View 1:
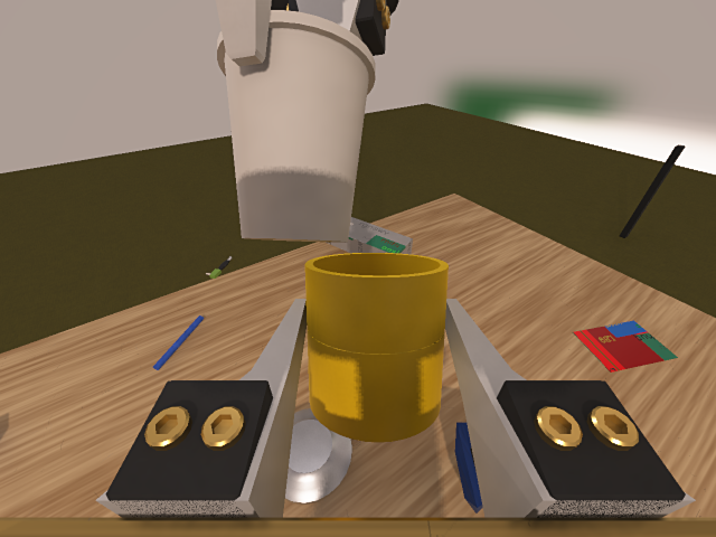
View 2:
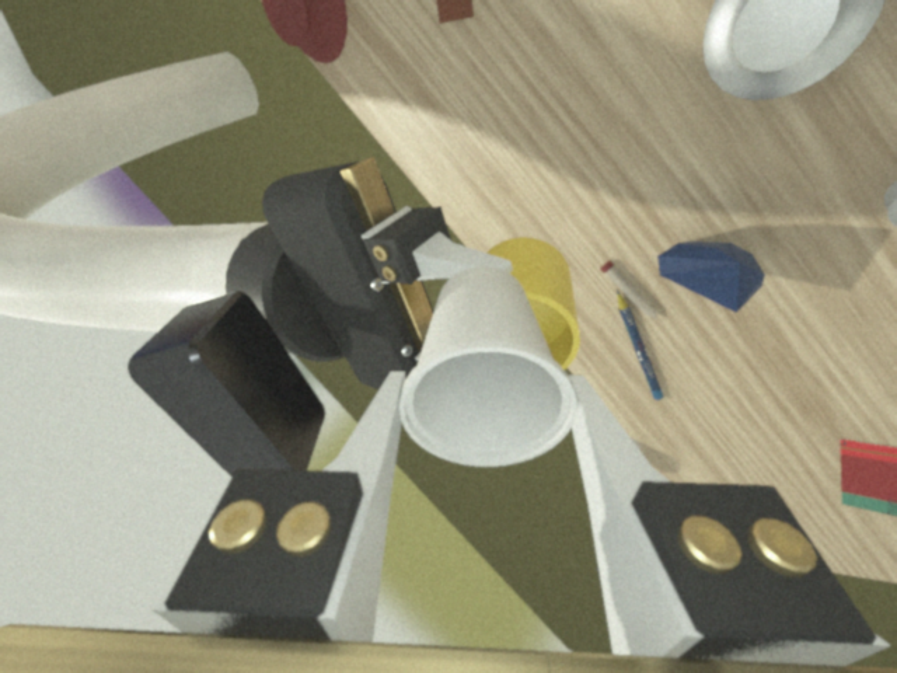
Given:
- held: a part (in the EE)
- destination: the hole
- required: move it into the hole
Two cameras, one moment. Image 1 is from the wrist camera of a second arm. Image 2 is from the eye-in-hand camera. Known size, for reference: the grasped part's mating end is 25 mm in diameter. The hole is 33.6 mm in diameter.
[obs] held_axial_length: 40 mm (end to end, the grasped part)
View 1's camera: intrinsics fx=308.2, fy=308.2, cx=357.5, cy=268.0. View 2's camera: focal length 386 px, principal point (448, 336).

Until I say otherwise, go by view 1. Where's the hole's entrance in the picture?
(375, 262)
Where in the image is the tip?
(296, 240)
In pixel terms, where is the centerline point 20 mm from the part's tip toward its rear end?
(298, 156)
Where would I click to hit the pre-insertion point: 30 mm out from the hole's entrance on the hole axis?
(377, 144)
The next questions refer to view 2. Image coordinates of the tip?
(481, 305)
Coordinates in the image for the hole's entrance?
(518, 342)
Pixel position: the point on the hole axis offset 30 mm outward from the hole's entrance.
(514, 413)
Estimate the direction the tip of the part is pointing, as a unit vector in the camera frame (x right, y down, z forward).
[0.04, -0.61, 0.79]
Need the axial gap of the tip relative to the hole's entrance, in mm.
6.6
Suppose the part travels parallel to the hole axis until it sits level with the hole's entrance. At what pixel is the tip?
(484, 293)
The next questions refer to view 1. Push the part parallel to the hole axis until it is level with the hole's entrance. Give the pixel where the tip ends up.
(297, 266)
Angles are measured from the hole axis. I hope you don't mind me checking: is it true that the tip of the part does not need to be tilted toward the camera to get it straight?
Yes
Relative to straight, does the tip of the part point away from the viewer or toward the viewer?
toward
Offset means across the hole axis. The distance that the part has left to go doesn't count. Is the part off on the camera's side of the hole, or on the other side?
the camera's side
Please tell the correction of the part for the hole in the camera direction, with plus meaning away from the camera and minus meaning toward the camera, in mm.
+5.3 mm
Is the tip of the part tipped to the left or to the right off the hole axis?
Left
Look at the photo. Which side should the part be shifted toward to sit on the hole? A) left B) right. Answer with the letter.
B
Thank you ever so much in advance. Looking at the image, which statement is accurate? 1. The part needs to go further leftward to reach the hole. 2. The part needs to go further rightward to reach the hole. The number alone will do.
2
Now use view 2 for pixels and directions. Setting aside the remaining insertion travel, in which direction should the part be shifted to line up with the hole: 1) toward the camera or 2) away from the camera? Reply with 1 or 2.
2
